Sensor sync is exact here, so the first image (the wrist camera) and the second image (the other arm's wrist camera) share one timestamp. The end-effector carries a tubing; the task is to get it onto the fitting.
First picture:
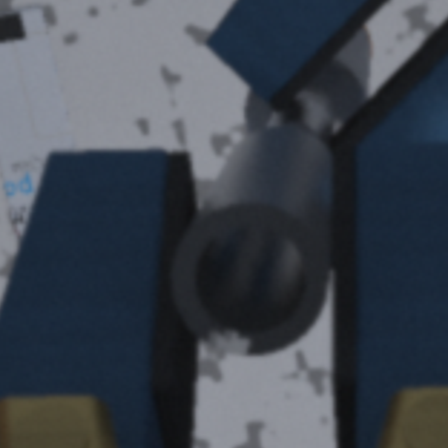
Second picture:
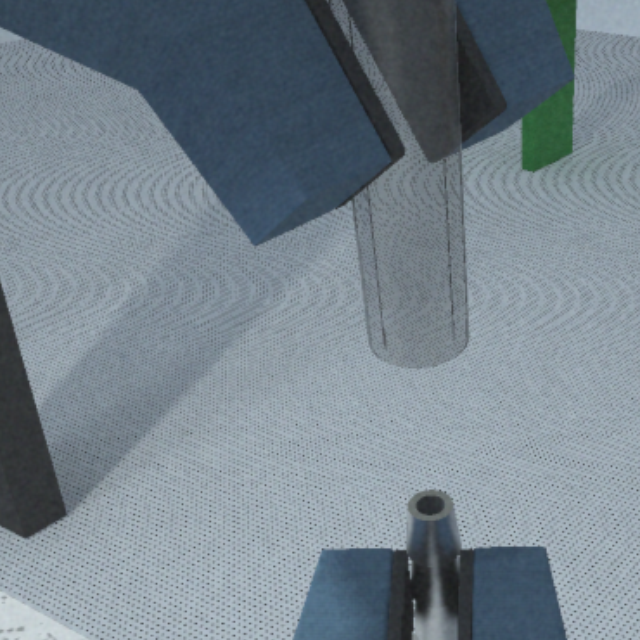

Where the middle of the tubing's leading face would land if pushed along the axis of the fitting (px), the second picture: (431, 504)
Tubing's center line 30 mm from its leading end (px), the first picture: (256, 259)
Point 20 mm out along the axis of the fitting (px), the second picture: (418, 353)
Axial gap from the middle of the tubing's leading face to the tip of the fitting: 21 mm
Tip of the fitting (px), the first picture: (294, 148)
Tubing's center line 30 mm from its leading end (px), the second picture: (392, 9)
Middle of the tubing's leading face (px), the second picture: (419, 340)
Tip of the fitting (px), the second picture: (430, 505)
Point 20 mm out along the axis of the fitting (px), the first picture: (283, 182)
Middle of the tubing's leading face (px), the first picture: (281, 184)
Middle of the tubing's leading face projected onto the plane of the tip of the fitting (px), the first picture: (293, 147)
